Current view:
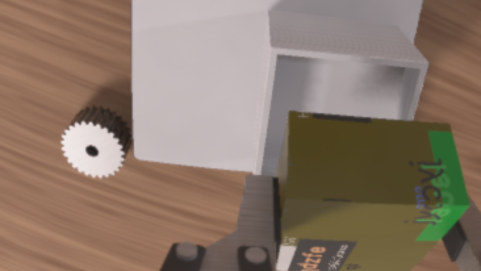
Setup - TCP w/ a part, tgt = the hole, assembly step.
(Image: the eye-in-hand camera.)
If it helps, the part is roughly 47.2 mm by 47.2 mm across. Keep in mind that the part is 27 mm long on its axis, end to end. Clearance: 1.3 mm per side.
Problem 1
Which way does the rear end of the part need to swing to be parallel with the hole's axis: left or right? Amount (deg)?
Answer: Right, 10°

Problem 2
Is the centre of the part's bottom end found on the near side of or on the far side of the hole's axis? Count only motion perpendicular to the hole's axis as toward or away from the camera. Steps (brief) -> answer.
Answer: Leading end at (353, 165), hole at (338, 126)
Gap along the axis ≈ 21.2 mm
Pushed straight in, it lands at (342, 130)
Its miss has a component of 5.1 px to the far side
Scale that way ≈ 2.35 px/mm
Offset = 5.1 / 2.35 = 2.2 mm
So: Far side

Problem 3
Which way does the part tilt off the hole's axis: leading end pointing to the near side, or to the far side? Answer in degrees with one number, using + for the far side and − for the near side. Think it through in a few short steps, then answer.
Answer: Leading end at (353, 165)
20 mm back along its center line: (357, 221)
If it were straight, that would be at (365, 207)
The difference has a component of 14.2 px to the far side
At about 2.45 px/mm, that's 14.2 / 2.45 = 5.8 mm
Its rear end leans asin(5.8 / 20) = 17° that way, so its leading end points to the near side
So: -17

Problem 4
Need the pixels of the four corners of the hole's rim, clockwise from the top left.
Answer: (277, 54), (420, 68), (386, 184), (260, 176)

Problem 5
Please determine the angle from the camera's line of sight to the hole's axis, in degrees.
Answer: 33°

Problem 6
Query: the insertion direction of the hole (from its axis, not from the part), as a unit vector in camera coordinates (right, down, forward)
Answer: [0.02, -0.40, 0.92]

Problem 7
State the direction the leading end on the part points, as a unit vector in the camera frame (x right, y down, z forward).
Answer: [0.08, -0.67, 0.73]

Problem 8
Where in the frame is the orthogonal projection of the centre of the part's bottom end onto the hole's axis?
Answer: (348, 161)
